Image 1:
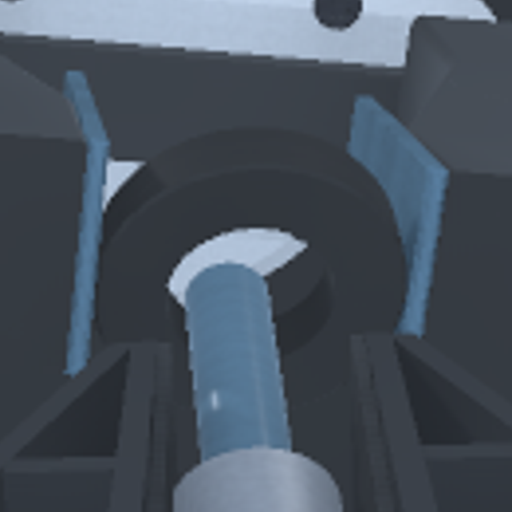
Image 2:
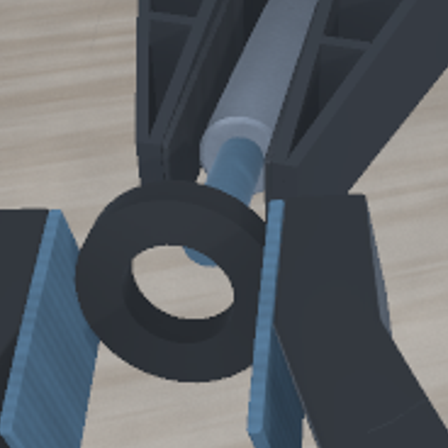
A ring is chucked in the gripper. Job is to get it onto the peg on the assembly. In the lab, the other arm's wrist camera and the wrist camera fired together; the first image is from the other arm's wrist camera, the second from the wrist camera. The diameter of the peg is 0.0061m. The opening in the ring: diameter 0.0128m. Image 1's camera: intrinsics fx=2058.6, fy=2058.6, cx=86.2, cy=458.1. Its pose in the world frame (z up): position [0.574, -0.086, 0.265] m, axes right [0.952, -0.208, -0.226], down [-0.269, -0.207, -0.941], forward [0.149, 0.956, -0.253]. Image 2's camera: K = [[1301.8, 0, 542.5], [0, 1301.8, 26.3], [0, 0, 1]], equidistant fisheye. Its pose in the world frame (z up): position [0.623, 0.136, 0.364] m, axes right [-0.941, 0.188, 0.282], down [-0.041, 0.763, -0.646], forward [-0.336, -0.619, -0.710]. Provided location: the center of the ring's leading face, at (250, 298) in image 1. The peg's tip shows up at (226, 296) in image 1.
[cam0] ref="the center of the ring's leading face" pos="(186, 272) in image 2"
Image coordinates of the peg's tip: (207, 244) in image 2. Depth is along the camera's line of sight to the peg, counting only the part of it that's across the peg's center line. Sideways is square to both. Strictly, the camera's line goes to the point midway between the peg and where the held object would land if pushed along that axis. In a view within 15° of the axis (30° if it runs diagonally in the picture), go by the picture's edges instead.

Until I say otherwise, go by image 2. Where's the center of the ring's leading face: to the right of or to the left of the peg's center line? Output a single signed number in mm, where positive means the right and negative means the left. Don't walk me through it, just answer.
-1.1

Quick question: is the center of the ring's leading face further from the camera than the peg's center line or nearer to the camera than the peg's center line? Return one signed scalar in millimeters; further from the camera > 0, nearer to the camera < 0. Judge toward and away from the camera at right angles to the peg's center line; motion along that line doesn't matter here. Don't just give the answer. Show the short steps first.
Image 2: leading end at (186, 272), peg at (207, 244)
Image 1: leading end at (250, 298), peg at (226, 296)
Let g be the gap along the axis, d the offset away from image 2's camera, and s the offset to the right in image 2
s ≈ -1.1 mm
In image 2 it looks 3.9 mm out along the axis: 0.53 g + 0.85 d + 0.01 s = 3.9
In image 1 it looks -0.4 mm out along the axis: 0.62 g - 0.77 d - 0.18 s = -0.4
Solving: g = 2.7 mm, d = 2.9 mm
Answer: 2.9

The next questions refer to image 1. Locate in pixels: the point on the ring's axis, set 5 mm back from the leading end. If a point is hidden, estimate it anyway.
(244, 258)

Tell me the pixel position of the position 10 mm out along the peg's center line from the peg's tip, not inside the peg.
(216, 216)

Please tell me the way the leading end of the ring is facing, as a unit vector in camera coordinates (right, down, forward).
[0.03, 0.67, -0.74]

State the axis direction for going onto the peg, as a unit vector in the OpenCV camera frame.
[0.03, 0.67, -0.74]

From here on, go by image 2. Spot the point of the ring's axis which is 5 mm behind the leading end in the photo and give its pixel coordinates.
(177, 295)

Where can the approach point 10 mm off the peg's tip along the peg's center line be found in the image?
(190, 290)

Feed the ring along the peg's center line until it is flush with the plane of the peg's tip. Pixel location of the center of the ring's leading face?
(191, 260)

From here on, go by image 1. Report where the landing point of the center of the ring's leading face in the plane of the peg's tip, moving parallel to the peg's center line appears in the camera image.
(253, 320)

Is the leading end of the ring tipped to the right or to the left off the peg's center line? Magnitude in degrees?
0°
